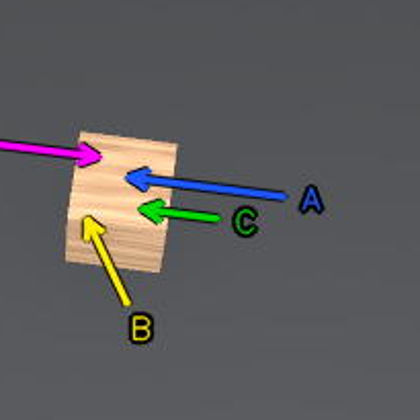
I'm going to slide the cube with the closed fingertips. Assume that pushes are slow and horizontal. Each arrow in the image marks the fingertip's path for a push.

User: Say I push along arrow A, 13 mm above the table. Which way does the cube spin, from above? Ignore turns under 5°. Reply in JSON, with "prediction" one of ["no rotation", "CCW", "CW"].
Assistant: {"prediction": "CCW"}
